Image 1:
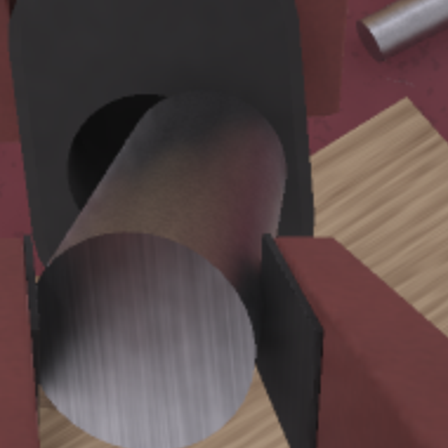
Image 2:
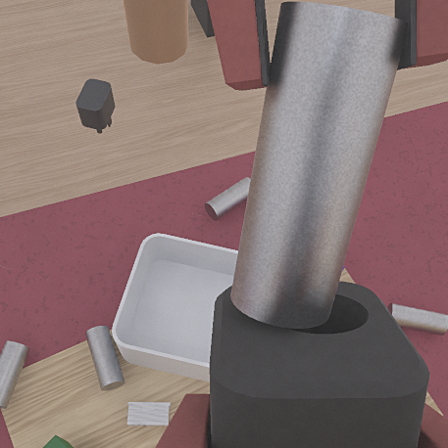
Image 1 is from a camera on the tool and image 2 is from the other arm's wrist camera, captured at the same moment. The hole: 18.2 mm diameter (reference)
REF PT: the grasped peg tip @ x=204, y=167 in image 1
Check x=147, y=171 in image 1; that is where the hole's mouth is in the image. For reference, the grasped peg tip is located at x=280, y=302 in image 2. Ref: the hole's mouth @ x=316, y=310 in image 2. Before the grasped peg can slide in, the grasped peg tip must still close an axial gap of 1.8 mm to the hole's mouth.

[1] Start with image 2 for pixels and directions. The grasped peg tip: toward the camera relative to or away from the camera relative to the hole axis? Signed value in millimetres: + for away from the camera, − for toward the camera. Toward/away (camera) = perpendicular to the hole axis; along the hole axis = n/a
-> -1.5
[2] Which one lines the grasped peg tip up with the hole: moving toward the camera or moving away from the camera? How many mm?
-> away, 1.5 mm
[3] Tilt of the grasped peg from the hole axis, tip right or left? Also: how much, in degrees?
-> left, 9°
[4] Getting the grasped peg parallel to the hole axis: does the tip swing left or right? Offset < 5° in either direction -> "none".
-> right
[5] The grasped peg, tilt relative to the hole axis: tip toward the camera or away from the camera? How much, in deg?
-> away, 1°
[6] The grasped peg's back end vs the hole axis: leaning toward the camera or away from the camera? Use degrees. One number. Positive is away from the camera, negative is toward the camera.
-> -1
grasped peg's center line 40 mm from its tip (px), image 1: x=146, y=318
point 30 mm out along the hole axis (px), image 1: x=148, y=286
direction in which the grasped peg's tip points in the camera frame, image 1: [0.28, -0.17, 0.95]
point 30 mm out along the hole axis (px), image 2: x=328, y=133
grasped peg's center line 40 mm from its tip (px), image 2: x=336, y=50
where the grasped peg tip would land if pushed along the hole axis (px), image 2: x=279, y=312
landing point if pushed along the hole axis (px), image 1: x=204, y=161
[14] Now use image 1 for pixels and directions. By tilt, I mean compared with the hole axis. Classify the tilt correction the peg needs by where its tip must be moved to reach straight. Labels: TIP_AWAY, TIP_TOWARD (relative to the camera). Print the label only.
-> TIP_TOWARD
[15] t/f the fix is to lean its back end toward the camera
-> false
